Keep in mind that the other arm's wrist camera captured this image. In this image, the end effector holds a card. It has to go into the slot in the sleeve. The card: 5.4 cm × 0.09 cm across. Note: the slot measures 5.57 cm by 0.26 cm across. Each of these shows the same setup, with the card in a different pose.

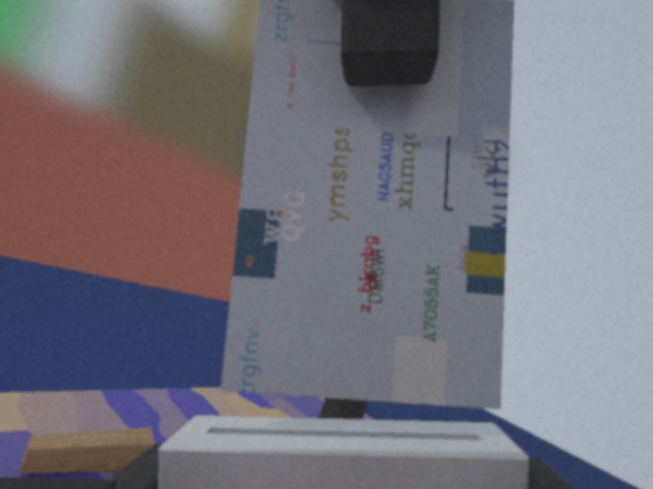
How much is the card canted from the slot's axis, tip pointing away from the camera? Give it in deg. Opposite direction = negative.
-6

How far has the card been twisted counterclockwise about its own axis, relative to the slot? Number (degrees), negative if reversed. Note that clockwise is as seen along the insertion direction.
1

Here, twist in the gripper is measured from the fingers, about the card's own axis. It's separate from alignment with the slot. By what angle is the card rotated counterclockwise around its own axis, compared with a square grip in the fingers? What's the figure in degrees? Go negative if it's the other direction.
5

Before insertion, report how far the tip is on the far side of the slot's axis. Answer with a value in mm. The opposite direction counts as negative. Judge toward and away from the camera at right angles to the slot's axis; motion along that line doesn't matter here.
-3

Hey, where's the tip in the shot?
(361, 399)

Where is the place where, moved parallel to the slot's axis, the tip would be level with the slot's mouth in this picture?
(360, 441)

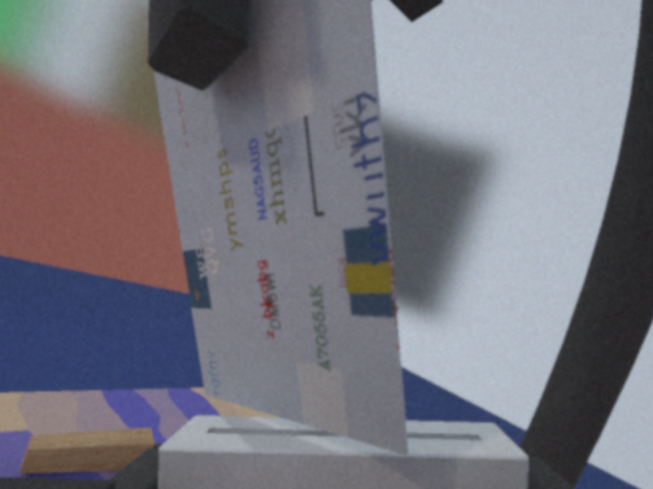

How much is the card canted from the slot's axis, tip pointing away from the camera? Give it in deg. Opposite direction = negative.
5

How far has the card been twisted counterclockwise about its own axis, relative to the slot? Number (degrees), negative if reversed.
-34

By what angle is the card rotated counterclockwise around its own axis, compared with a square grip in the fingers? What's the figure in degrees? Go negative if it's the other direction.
11

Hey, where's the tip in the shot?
(284, 417)

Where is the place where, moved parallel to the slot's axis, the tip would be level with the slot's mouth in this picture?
(284, 432)

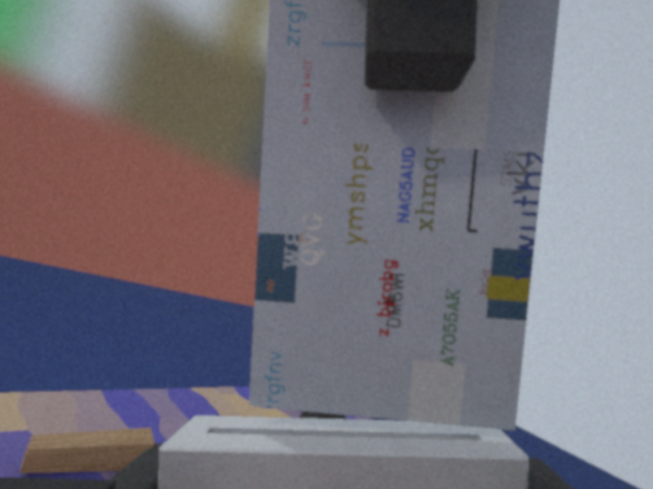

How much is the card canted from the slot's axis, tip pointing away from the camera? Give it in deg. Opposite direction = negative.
2

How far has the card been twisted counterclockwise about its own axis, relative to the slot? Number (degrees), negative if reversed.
-3

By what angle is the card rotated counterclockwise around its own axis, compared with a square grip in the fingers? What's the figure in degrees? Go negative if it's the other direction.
-3

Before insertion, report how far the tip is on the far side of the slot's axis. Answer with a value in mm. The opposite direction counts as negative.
1

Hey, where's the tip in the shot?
(379, 417)

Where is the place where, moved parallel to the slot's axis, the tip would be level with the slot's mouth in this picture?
(378, 434)

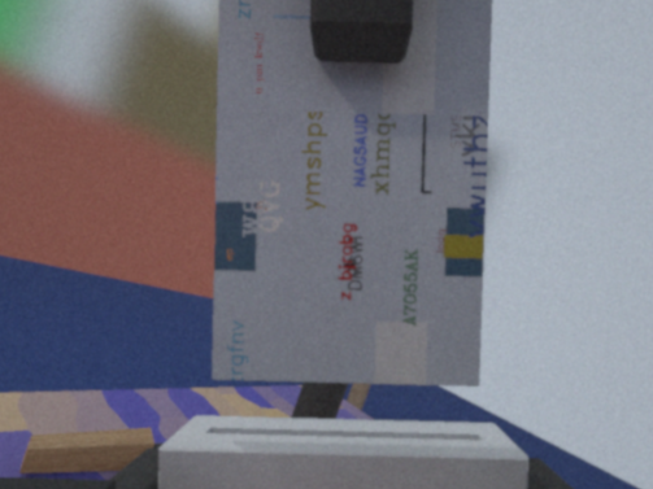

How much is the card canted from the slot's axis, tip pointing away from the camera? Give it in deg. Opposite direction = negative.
0

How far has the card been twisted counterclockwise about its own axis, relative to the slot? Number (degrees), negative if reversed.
0

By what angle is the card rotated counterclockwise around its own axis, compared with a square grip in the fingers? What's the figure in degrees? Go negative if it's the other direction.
0

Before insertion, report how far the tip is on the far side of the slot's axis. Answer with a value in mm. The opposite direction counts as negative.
0

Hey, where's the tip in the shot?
(345, 382)

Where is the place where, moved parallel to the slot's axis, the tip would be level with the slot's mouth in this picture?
(344, 433)

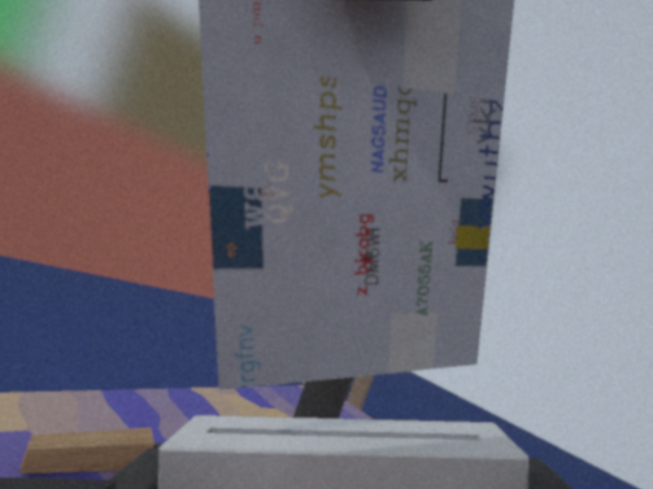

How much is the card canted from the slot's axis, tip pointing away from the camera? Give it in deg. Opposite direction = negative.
10

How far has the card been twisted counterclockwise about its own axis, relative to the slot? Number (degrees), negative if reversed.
15

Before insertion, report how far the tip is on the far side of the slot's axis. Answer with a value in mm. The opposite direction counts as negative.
0

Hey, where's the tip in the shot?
(360, 375)

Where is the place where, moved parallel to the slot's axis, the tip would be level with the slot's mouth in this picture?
(359, 433)

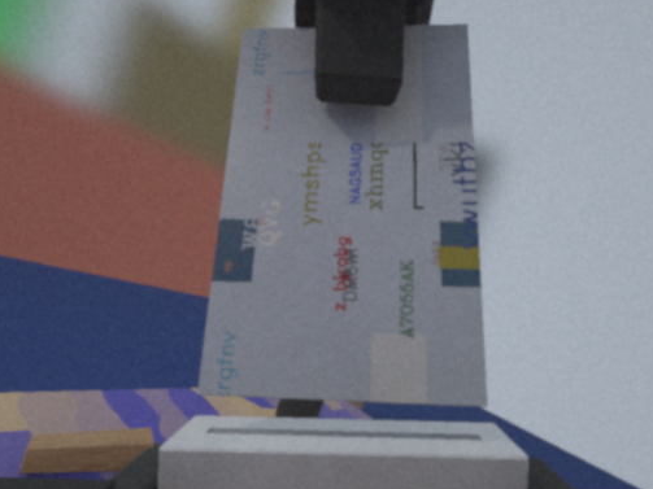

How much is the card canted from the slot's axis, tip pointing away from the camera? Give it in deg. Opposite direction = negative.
-13

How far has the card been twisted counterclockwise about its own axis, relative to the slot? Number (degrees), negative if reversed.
-3

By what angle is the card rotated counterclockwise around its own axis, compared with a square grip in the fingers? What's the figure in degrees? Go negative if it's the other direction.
-7

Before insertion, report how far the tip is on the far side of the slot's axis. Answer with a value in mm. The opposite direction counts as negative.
-5

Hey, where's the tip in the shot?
(339, 400)

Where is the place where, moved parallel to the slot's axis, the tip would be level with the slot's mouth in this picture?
(338, 447)
